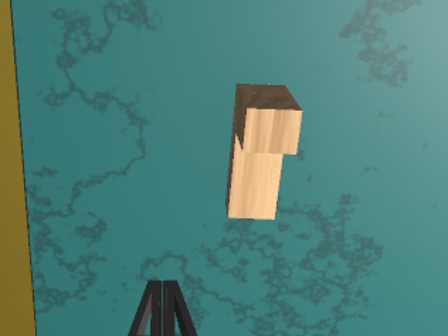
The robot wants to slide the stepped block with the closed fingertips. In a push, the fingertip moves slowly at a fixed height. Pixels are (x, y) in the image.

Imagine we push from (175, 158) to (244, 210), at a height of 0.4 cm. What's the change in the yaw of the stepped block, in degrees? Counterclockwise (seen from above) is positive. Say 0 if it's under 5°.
16

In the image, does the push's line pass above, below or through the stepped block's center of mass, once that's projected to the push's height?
Below it

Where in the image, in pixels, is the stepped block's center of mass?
(259, 143)

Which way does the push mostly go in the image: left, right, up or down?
right
